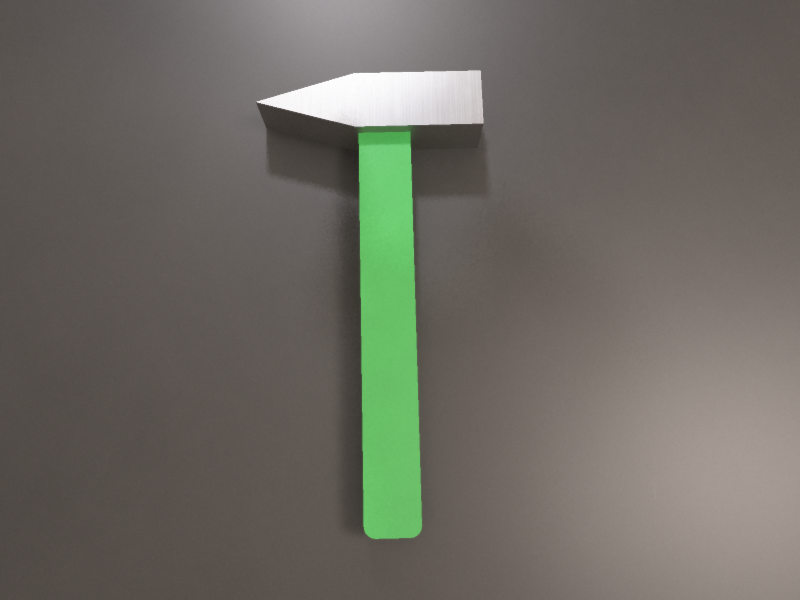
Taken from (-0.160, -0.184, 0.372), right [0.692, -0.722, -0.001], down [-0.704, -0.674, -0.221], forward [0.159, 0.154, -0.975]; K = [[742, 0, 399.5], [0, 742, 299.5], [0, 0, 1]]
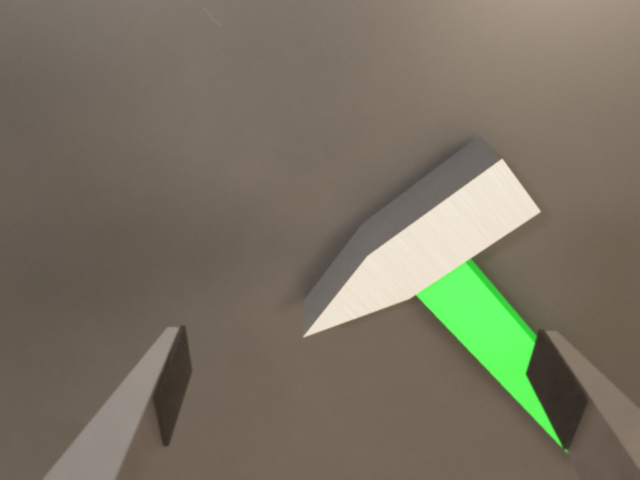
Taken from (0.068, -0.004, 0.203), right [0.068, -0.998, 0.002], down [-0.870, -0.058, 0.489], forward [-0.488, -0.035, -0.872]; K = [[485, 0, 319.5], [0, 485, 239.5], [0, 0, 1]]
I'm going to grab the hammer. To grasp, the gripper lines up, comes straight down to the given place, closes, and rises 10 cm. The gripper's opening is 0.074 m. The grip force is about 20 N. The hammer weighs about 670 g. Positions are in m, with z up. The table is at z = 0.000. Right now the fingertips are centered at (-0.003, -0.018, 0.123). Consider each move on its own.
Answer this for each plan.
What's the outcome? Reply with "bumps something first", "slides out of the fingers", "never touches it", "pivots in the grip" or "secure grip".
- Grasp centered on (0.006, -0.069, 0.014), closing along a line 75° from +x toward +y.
slides out of the fingers
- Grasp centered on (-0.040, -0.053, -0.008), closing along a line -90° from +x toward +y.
bumps something first
